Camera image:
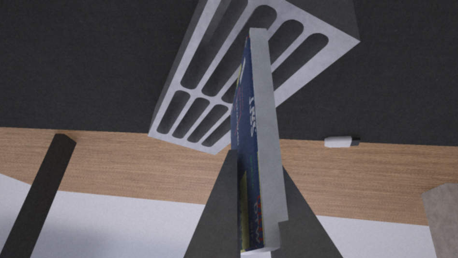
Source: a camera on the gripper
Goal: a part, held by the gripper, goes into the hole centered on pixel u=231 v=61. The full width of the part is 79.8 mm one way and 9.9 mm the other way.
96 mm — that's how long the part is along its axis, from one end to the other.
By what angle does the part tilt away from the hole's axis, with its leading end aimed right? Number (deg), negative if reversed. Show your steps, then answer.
Leading end at [244, 82]
50 mm back along its center line: [248, 157]
If it were straight, that would be at [238, 156]
The difference has a component of 10.0 px right
At about 1.89 px/mm, that's 10.0 / 1.89 = 5.3 mm
Its tail end leans asin(5.3 / 50) = 6° that way, so its leading end points left
=> -6
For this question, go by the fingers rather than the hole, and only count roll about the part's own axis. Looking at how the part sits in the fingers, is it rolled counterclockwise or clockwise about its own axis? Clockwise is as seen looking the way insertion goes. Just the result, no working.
Clockwise
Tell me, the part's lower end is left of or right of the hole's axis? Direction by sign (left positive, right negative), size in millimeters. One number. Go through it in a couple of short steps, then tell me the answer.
Leading end at [244, 82], hole at [231, 61]
Gap along the axis ≈ 9.8 mm
Pushed straight in, it lands at [245, 70]
Its miss has a component of 15.0 px right
Scale that way ≈ 1.6 px/mm
Offset = 15.0 / 1.6 = 9.4 mm
=> -9.4
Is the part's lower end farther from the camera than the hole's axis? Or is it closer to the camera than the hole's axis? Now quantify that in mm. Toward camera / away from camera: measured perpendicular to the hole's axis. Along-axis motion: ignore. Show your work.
Leading end at [244, 82], hole at [231, 61]
Gap along the axis ≈ 9.8 mm
Pushed straight in, it lands at [245, 70]
Its miss has a component of 8.0 px farther from the camera
Scale that way ≈ 1.14 px/mm
Offset = 8.0 / 1.14 = 7.0 mm
=> 7.0 mm farther
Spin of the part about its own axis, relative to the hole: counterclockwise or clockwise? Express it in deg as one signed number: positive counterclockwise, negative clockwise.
21
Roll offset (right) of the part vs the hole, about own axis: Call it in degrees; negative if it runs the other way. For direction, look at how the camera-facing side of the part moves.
-21
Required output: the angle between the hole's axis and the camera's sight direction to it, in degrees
46
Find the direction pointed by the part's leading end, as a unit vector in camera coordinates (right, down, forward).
[0.02, -0.90, 0.44]
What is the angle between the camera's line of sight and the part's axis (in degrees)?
51
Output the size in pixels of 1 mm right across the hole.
1.6
